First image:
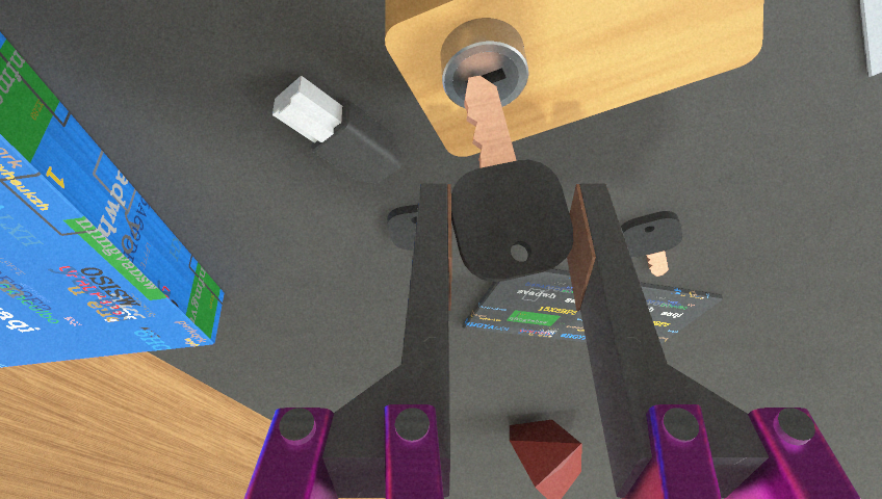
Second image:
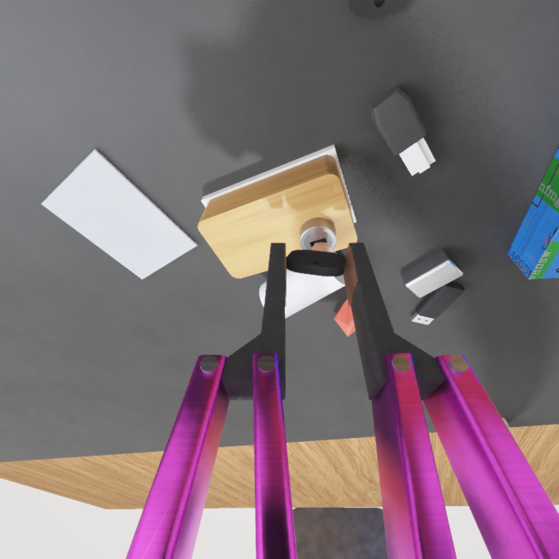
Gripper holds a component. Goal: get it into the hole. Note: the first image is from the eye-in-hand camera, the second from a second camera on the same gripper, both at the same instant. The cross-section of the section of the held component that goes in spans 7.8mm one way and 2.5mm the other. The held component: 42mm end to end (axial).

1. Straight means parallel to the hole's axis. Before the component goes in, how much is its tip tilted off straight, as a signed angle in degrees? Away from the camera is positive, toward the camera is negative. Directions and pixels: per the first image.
-25°

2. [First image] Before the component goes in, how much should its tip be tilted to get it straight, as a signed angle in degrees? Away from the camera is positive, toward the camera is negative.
+25°

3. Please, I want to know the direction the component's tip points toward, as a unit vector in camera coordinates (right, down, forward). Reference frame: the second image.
[0.23, -0.31, 0.92]

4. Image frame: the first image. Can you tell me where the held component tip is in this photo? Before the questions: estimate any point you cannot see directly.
(473, 79)

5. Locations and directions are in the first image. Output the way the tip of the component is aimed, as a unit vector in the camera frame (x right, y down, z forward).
[-0.23, -0.96, 0.18]

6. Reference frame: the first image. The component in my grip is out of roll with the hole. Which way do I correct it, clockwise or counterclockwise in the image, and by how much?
Counterclockwise, by 23°.

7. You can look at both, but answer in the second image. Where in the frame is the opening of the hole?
(318, 242)

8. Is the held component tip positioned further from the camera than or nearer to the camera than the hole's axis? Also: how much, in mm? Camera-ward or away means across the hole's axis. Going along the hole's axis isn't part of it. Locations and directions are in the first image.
nearer, 1 mm

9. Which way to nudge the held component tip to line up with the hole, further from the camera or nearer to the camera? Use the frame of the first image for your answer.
further

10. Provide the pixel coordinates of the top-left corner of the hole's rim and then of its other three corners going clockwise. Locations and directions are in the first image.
(464, 81), (502, 67), (506, 77), (469, 91)

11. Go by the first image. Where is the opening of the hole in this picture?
(485, 79)

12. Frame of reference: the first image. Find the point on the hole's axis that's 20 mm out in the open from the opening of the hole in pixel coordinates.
(495, 148)

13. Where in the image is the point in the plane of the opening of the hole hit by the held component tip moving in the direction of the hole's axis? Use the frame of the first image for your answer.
(473, 76)

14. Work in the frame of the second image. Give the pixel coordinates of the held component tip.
(323, 244)

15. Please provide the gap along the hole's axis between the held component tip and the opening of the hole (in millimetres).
1 mm

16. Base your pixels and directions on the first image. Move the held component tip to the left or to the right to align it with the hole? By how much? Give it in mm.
right, 2 mm

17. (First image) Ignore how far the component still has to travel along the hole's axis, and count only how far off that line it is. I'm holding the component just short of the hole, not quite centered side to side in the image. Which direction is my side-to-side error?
Leftward.

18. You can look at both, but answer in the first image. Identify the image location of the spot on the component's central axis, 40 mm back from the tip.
(522, 266)

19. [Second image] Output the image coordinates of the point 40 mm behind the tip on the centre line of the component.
(313, 268)

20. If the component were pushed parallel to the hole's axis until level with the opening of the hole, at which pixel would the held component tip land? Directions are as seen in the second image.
(323, 243)

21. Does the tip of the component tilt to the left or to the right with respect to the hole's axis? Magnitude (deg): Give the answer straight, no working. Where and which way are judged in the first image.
left, 7°

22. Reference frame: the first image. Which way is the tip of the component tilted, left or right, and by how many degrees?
Left, 7 degrees

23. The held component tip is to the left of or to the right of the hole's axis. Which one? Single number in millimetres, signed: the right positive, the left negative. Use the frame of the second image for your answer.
2

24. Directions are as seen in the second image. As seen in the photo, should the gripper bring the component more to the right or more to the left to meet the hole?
It should bring it more to the left.
